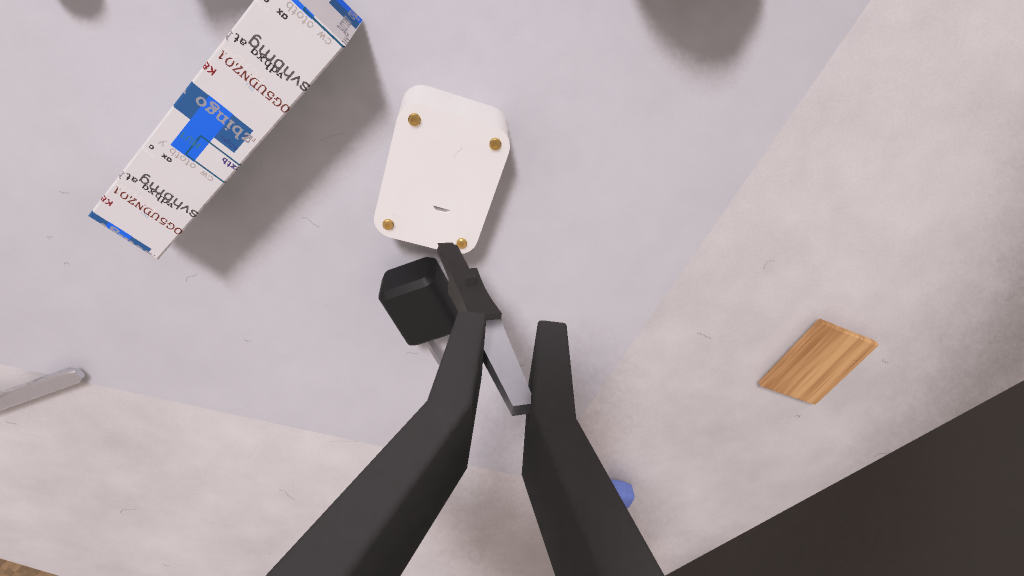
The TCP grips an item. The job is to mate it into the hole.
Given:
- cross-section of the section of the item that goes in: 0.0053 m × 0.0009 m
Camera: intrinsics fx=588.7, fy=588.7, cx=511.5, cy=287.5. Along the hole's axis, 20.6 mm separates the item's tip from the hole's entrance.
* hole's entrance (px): (441, 209)
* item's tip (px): (445, 243)
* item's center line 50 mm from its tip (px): (478, 315)
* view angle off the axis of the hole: 28°
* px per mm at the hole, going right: 2.8
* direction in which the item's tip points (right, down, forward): [-0.28, -0.44, 0.86]
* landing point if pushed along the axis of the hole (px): (446, 214)
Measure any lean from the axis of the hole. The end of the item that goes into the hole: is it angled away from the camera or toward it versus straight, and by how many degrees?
Away from the camera, 10°
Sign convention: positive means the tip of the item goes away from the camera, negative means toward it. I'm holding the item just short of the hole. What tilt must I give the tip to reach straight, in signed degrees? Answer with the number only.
-10
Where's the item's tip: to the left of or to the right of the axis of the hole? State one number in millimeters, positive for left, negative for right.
-2
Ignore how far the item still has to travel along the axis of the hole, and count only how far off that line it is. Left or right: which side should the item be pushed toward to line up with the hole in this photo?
left
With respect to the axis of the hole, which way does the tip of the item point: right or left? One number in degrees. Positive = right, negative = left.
-11
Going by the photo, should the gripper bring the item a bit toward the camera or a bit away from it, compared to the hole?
A bit toward the camera, 2 mm.
